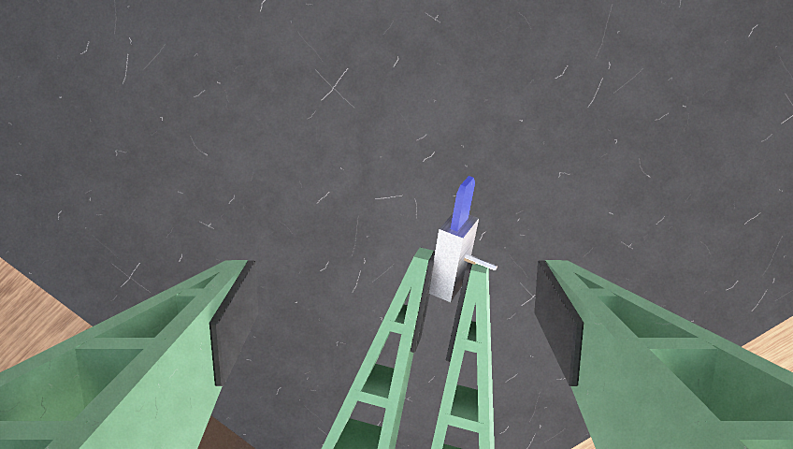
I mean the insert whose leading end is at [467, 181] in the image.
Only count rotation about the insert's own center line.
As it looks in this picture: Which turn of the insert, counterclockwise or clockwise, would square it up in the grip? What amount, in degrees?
14 degrees counterclockwise
